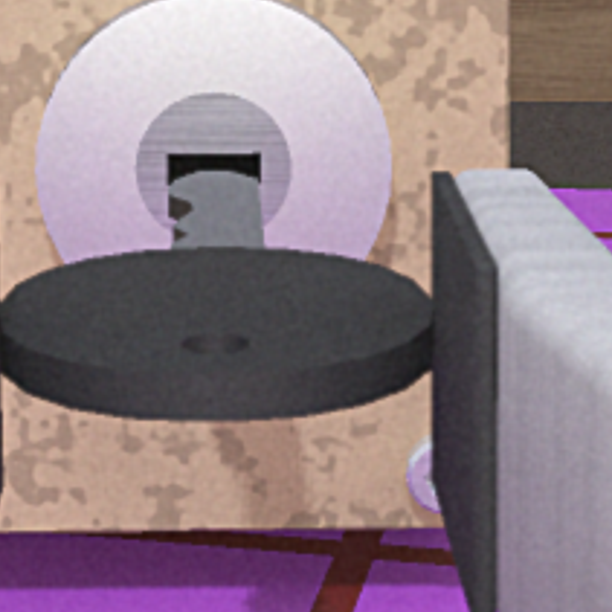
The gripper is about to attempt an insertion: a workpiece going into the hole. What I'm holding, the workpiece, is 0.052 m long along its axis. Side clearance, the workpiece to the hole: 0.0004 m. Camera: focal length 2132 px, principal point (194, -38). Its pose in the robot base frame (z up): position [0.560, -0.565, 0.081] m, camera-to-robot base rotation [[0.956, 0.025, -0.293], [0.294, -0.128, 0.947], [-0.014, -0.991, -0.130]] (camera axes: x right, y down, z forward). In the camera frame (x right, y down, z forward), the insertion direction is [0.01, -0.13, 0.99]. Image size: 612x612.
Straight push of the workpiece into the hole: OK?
Yes. It's lined up and straight, so guide it straight in.
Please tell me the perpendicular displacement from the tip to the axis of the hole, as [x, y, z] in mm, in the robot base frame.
[0.0, 0.0, -0.3]
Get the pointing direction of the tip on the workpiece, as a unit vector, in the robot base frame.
[-0.29, 0.96, 0.00]
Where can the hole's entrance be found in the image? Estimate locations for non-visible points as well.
(213, 168)
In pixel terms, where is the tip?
(213, 182)
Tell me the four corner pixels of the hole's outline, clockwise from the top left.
(166, 153), (260, 152), (260, 183), (166, 184)
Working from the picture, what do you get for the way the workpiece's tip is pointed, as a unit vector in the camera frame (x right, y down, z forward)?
[0.01, -0.13, 0.99]
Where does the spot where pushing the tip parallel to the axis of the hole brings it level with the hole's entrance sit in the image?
(213, 165)
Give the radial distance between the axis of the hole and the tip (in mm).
0.3 mm
